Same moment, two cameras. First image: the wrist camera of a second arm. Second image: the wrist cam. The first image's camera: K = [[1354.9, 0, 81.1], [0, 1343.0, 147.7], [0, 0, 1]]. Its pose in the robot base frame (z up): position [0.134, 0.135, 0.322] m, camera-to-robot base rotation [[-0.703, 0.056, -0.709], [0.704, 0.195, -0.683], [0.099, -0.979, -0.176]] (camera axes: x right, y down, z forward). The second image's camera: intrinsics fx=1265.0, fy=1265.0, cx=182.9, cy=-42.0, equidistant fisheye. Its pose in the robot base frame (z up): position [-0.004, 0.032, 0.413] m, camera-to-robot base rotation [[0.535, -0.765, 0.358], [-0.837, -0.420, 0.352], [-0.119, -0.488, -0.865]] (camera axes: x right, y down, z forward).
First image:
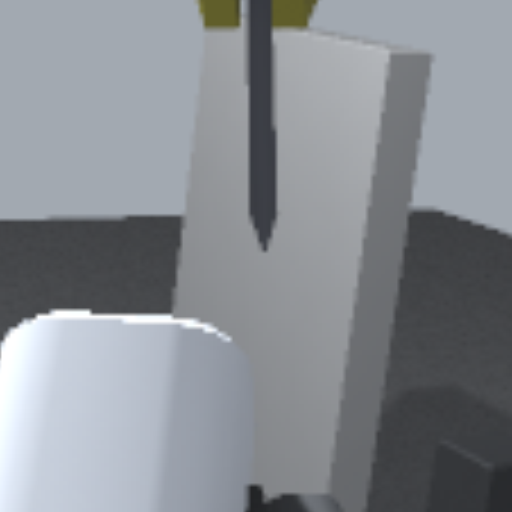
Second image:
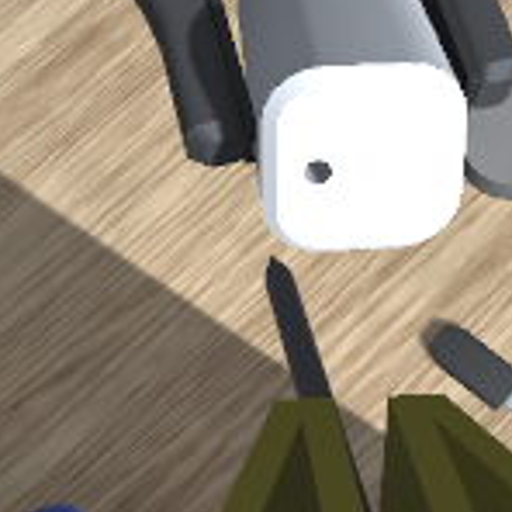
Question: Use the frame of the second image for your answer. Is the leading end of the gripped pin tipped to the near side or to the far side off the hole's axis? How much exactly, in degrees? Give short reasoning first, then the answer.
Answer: Leading end at (272, 257)
20 mm back along its center line: (304, 361)
If it were straight, that would be at (288, 384)
The difference has a component of 18.8 px to the near side
At about 8.67 px/mm, that's 18.8 / 8.67 = 2.2 mm
Its tail end leans asin(2.2 / 20) = 6° that way, so its leading end points to the far side
Answer: 6° to the far side
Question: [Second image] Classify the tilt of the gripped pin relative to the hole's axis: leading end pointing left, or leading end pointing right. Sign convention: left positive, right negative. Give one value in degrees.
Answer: 5
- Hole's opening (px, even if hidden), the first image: (188, 381)
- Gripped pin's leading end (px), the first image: (264, 250)
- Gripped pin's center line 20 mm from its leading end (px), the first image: (261, 95)
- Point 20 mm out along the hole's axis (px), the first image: (206, 219)
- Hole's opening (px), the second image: (317, 172)
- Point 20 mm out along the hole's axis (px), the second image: (338, 274)
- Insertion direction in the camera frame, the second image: [-0.01, -0.35, 0.94]
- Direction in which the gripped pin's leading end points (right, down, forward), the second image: [-0.08, -0.24, 0.97]
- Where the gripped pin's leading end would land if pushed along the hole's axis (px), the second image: (261, 176)
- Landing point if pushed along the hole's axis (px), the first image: (254, 386)
